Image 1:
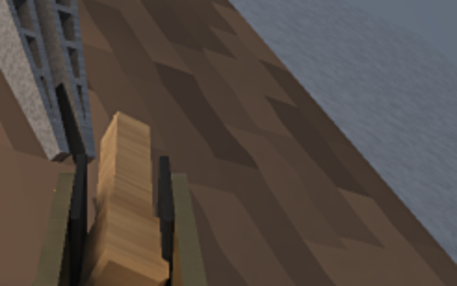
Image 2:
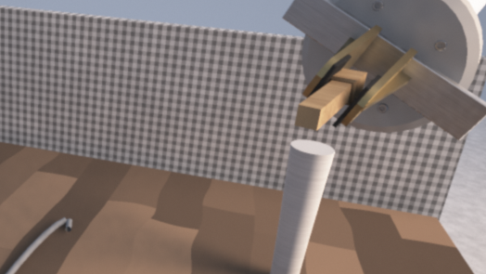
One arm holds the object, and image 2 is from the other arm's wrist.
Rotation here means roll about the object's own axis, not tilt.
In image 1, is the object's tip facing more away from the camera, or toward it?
Away
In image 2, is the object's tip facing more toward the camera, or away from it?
Toward
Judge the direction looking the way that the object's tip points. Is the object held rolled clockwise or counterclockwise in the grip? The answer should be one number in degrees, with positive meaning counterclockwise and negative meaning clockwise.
-26
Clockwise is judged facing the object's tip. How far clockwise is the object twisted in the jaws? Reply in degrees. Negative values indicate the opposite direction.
-26
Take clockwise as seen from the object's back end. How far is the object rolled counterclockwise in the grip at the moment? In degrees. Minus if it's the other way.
-26
